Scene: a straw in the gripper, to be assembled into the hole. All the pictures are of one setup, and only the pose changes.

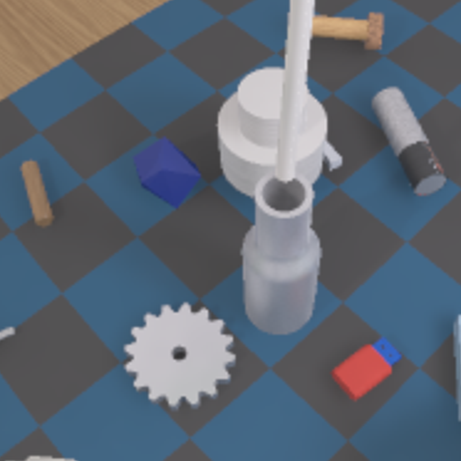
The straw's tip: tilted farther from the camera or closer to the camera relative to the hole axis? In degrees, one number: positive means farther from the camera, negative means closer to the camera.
-4

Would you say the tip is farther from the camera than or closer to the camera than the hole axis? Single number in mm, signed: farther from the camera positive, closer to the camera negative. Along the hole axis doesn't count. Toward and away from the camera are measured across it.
8.2

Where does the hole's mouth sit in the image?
(283, 193)

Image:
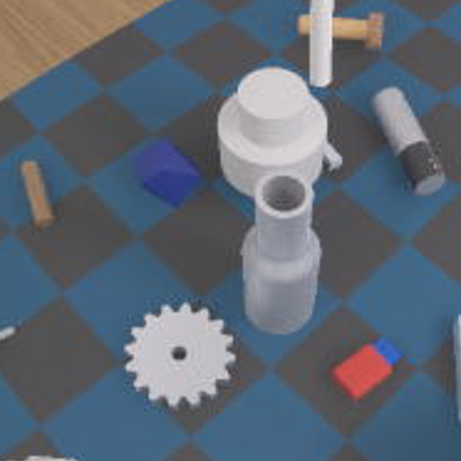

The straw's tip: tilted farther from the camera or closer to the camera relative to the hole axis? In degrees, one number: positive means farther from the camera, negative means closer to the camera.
-7

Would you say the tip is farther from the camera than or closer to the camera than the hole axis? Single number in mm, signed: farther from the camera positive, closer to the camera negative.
24.1

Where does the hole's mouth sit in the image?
(283, 193)

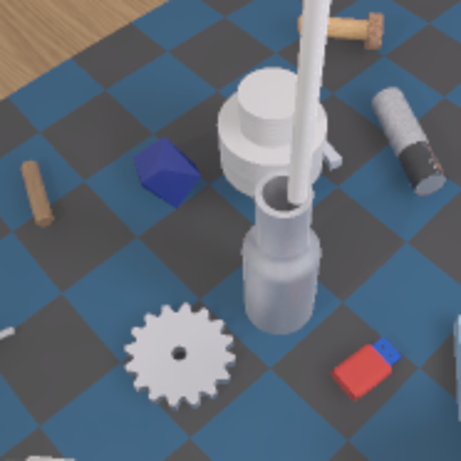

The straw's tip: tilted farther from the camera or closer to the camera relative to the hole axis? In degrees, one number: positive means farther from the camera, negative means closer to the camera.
-1

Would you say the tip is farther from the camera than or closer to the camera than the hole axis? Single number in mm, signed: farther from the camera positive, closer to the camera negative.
-2.5

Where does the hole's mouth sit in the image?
(283, 193)

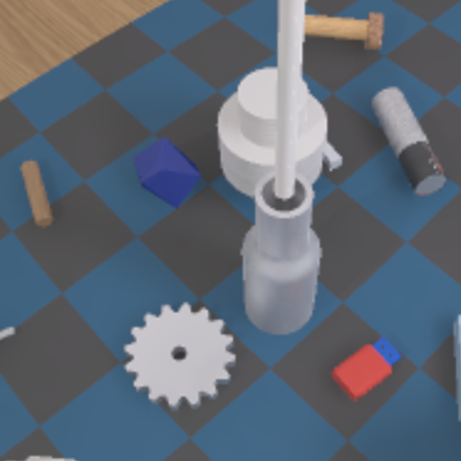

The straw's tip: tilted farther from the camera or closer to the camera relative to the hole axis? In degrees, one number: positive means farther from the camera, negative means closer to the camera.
0

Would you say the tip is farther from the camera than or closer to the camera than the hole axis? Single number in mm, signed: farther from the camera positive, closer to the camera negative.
0.0

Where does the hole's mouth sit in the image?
(283, 193)
